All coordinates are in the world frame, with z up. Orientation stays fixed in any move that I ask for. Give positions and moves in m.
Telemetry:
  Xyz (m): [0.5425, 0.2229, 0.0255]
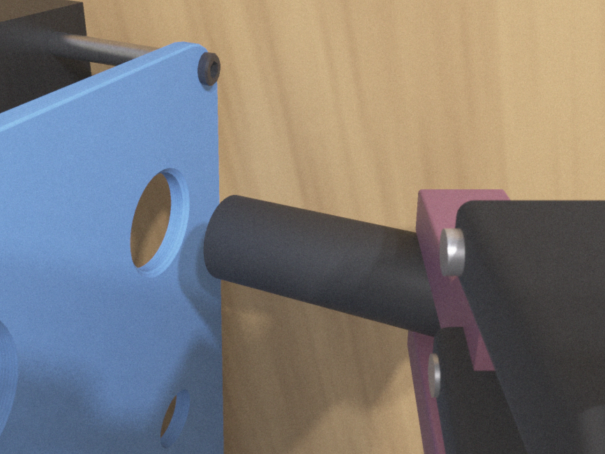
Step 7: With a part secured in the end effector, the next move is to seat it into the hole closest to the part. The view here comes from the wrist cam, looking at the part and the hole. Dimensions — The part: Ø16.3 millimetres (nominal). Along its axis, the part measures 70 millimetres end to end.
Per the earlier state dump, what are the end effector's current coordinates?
[0.5425, 0.2229, 0.0255]
